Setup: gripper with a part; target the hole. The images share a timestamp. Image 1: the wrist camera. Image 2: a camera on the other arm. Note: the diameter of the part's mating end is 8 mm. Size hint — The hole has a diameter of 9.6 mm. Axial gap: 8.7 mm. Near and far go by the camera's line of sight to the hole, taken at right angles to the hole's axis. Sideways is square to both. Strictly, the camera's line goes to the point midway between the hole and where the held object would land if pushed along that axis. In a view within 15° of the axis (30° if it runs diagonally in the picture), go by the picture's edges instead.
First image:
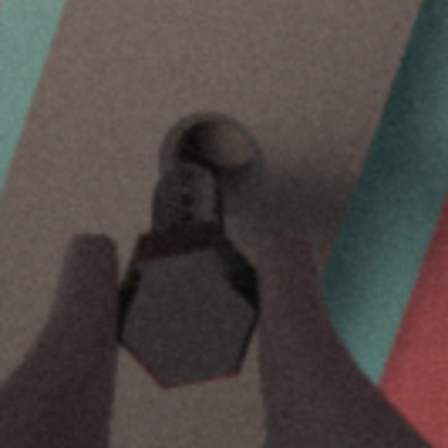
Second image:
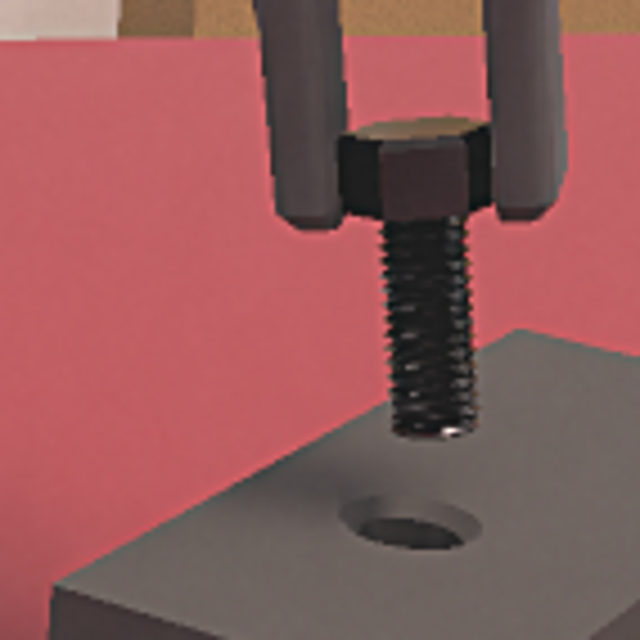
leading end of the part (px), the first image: (187, 196)
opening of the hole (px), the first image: (210, 165)
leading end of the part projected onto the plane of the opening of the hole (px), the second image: (424, 521)
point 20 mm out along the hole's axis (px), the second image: (435, 306)
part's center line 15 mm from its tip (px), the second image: (425, 259)
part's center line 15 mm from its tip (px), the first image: (187, 263)
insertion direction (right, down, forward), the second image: [-0.05, 0.93, 0.37]
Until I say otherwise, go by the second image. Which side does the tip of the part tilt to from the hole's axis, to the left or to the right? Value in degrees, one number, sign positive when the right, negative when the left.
10
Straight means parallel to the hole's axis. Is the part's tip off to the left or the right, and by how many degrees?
The right, 10°
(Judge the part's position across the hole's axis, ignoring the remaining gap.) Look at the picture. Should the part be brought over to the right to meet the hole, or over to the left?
left
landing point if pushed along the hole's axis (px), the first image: (201, 169)
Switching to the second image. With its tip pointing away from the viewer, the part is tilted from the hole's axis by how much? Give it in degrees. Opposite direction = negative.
-5
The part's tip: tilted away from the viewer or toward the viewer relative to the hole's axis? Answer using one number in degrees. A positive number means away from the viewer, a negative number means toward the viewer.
-5
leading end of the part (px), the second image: (435, 429)
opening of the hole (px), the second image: (410, 522)
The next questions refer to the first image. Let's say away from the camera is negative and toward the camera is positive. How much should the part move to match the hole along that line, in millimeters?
+1 mm
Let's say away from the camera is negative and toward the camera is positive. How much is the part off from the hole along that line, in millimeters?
-1 mm
